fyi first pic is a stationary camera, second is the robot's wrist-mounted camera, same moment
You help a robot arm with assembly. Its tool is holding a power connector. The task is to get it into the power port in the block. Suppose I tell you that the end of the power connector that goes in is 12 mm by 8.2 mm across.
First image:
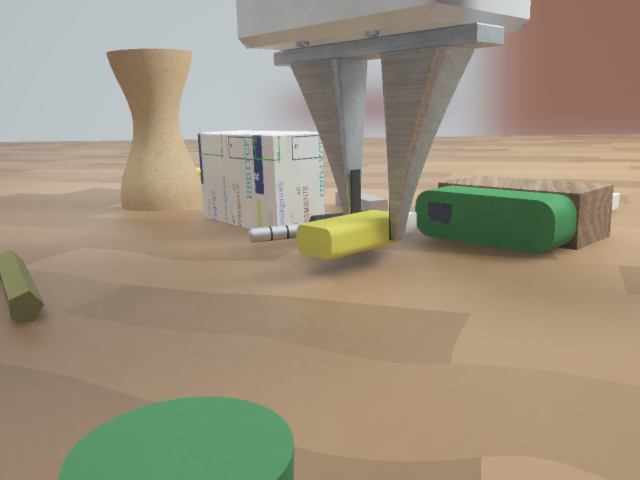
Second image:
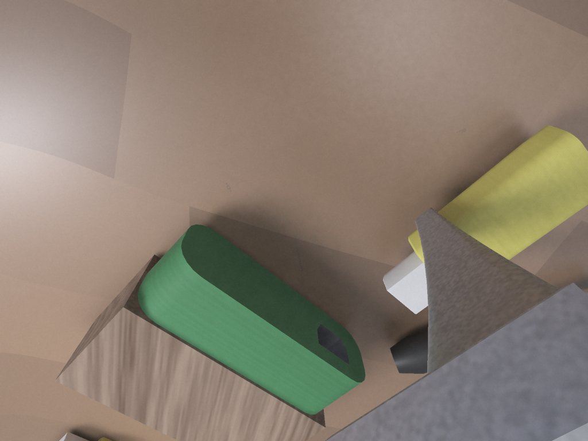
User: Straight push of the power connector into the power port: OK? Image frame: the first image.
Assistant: Yes. It's lined up and straight, so slide it straight in.
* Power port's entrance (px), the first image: (439, 212)
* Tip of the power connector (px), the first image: (405, 220)
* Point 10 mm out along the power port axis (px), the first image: (426, 215)
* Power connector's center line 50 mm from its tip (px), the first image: (319, 240)
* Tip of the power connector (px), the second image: (397, 293)
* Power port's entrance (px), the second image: (332, 342)
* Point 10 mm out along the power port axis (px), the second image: (357, 323)
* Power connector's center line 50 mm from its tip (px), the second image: (566, 164)
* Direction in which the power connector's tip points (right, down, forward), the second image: [-0.68, 0.65, 0.33]
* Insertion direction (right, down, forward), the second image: [-0.69, 0.65, 0.32]
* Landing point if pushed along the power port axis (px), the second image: (332, 342)
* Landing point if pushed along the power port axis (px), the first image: (440, 212)
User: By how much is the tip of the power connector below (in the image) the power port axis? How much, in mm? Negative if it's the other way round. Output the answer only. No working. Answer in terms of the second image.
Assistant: -0.1
